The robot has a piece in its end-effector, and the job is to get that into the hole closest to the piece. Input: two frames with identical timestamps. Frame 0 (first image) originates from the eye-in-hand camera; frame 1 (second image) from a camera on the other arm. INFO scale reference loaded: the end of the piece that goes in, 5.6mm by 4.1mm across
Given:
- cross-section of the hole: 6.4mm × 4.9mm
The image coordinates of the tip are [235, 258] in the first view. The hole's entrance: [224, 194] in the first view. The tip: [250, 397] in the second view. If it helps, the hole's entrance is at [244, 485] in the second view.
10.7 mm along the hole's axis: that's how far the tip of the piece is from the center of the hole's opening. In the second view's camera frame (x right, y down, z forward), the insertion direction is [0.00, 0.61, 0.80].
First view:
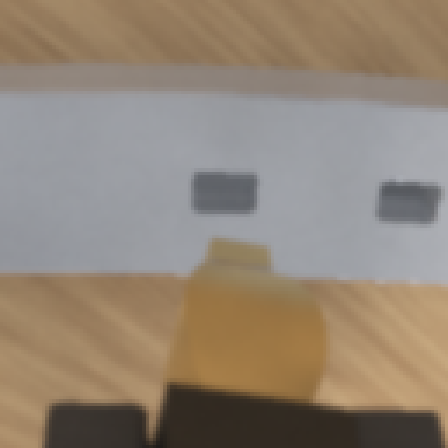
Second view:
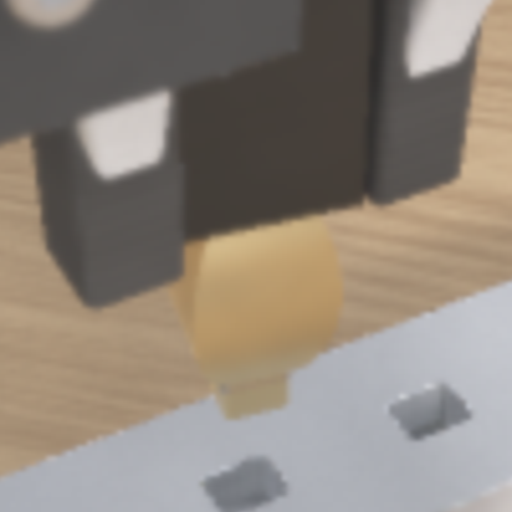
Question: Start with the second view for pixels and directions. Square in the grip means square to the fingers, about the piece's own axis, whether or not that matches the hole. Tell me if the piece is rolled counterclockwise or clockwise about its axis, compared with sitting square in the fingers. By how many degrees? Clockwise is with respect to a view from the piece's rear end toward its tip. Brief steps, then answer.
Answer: Across its tip, its midline runs from [217, 405] to [282, 389]
Square in the fingers, that would run from [219, 409] to [280, 385]
So it's rolled about 10° clockwise
Answer: Clockwise, 10 degrees
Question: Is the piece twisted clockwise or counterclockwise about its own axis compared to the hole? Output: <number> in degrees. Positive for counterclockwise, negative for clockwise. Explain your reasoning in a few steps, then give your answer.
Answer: Across its tip, its midline runs from [217, 405] to [282, 389]
Matched to the hole, that would run from [219, 409] to [280, 385]
So it's rolled about 10° clockwise
Answer: -10
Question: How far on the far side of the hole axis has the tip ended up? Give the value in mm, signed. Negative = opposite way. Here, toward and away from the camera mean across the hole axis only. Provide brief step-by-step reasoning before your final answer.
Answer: The second view: tip at [250, 397], hole at [244, 485]
The first view: tip at [235, 258], hole at [224, 194]
Let g be the gap along the axis, d the offset away from the second view's camera, and s the offset to the right in the second view
s ≈ 0.5 mm
In the second view it looks 7.2 mm out along the axis: 0.64 g + 0.77 d = 7.2
In the first view it looks 5.8 mm out along the axis: 0.55 g - 0.7 d + 0.46 s = 5.8
Solving: g = 10.7 mm, d = 0.5 mm
Answer: +0.5
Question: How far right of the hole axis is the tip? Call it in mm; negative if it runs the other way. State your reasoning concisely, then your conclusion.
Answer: Tip at [250, 397], hole at [244, 485]
Gap along the axis ≈ 10.7 mm
Pushed straight in, it lands at [250, 482]
Its miss has a component of 5.9 px right
Scale that way ≈ 11.58 px/mm
Offset = 5.9 / 11.58 = 0.5 mm
Answer: +0.5
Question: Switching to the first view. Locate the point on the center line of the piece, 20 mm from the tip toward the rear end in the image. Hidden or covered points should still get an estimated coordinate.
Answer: [246, 421]
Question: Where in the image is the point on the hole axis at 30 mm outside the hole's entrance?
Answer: [237, 414]
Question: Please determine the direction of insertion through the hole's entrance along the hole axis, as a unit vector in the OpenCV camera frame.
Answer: [-0.01, -0.76, 0.65]
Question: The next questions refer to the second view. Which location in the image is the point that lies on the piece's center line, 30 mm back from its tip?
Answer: [249, 83]
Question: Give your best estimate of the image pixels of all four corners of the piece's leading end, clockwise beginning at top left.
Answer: [209, 387], [274, 371], [291, 407], [224, 423]
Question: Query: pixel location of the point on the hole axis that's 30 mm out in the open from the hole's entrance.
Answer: [241, 214]
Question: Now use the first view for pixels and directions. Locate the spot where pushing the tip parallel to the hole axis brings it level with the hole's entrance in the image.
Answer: [231, 193]
